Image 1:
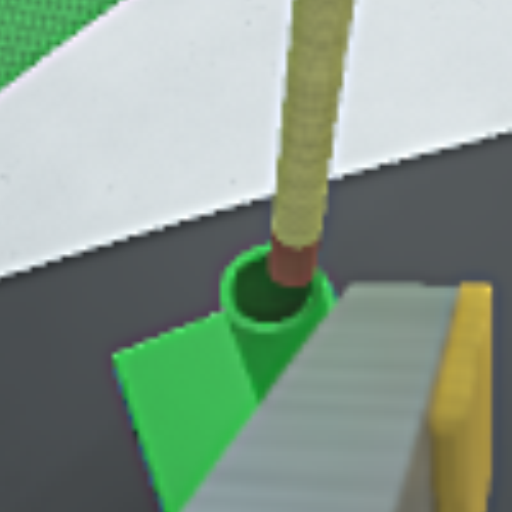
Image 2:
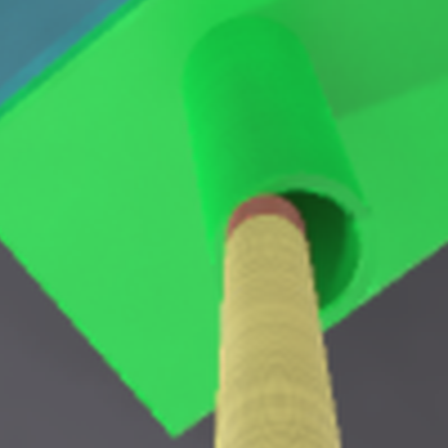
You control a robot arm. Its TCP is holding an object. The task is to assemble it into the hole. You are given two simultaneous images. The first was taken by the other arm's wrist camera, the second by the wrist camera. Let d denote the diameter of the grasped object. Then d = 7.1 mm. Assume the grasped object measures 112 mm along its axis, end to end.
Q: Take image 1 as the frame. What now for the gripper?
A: Tilt the object's back end 11.1° to the left, pivoting on its leading end. Move the object 3.7 mm to the left. Then guide it straight in.
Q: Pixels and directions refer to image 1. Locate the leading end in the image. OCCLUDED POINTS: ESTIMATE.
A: (292, 271)
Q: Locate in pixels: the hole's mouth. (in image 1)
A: (270, 286)
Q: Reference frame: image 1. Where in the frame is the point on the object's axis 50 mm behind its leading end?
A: (320, 30)
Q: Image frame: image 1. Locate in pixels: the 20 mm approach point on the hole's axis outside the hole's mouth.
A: (248, 208)
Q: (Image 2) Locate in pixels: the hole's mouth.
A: (295, 256)
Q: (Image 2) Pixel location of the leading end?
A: (265, 232)
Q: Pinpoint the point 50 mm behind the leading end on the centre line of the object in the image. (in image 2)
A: (273, 373)
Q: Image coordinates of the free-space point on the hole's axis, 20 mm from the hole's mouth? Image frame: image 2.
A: (320, 345)
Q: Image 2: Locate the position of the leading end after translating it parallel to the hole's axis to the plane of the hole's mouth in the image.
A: (264, 230)
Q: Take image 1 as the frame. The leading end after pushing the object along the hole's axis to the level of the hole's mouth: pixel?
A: (292, 273)
